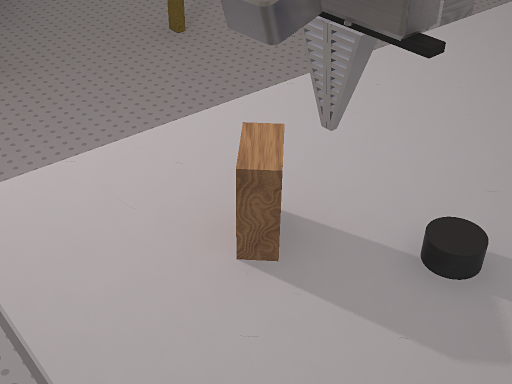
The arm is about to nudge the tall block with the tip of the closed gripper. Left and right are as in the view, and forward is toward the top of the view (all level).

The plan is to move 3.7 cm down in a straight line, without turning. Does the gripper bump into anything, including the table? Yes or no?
No
